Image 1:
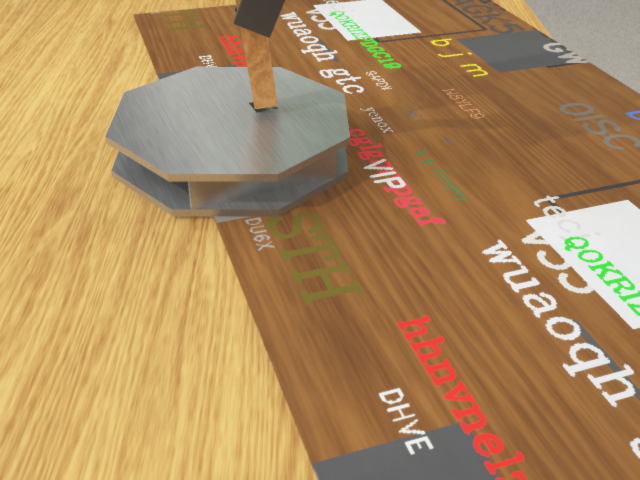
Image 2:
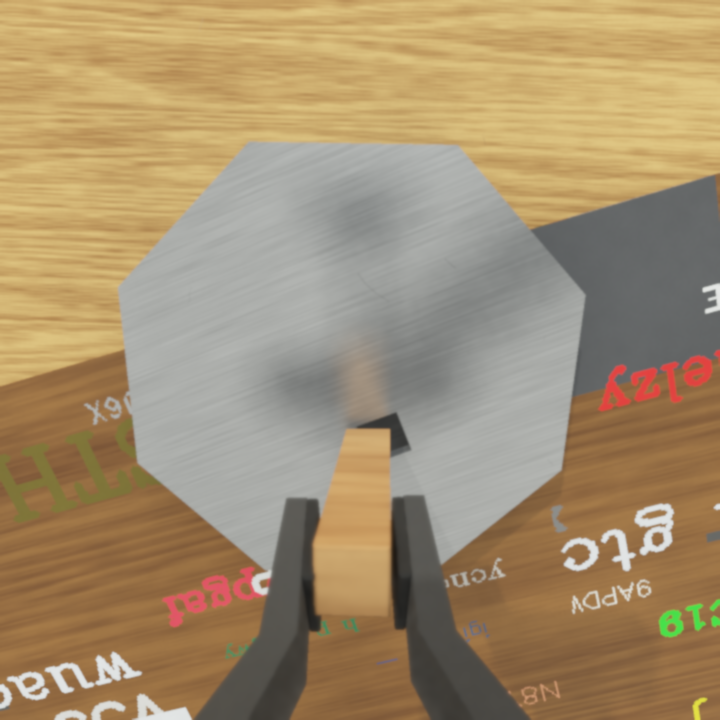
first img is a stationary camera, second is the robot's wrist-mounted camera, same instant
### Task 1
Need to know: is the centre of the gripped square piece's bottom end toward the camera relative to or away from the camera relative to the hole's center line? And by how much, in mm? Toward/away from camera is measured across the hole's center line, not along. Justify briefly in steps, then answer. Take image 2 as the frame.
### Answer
Image 2: tip at (368, 449), hole at (383, 438)
Image 1: tip at (265, 102), hole at (263, 105)
Let g be the gap along the axis, d the offset away from image 2's camera, and s the offset to the right in image 2
s ≈ -5.1 mm
In image 2 it looks 2.9 mm out along the axis: 0.42 g + 0.91 d + 0.03 s = 2.9
In image 1 it looks 1.7 mm out along the axis: 0.9 g + 0.02 d + 0.44 s = 1.7
Solving: g = 4.4 mm, d = 1.3 mm
Final answer: Away, 1.3 mm

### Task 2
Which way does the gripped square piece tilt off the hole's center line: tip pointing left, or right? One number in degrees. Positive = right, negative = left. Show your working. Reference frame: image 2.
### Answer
Tip at (368, 449)
50 mm back along its center line: (359, 522)
If it were straight, that would be at (371, 547)
The difference has a component of 10.4 px left
At about 4.46 px/mm, that's 10.4 / 4.46 = 2.3 mm
Its back end leans asin(2.3 / 50) = 3° that way, so its tip points right
Final answer: 3

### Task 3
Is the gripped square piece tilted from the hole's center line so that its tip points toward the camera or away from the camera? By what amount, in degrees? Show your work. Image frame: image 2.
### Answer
Tip at (368, 449)
50 mm back along its center line: (359, 522)
If it were straight, that would be at (371, 547)
The difference has a component of 24.0 px toward the camera
At about 3.88 px/mm, that's 24.0 / 3.88 = 6.2 mm
Its back end leans asin(6.2 / 50) = 7° that way, so its tip points away from the camera
Final answer: Away, 7°

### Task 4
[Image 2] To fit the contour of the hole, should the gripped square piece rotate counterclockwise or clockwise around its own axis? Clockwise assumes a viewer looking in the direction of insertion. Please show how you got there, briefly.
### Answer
Across its tip, its midline runs from (348, 449) to (388, 449)
Matched to the hole, that would run from (349, 455) to (386, 442)
So it's rolled about 21° clockwise
Final answer: Counterclockwise

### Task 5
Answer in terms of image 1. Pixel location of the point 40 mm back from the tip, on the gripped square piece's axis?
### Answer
(255, 42)

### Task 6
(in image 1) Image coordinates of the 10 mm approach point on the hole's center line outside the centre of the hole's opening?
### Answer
(263, 90)

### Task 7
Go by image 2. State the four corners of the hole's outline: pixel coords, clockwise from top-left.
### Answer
(354, 427), (396, 411), (411, 450), (370, 464)

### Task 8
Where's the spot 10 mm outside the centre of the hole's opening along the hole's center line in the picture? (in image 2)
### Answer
(384, 452)

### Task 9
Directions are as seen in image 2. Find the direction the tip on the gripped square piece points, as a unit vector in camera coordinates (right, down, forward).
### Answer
[0.06, -0.15, 0.99]

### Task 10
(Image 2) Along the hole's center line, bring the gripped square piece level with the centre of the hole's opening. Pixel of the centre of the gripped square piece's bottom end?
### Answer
(368, 443)

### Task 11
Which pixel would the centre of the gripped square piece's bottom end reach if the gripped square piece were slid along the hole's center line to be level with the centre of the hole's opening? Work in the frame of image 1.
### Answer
(266, 109)
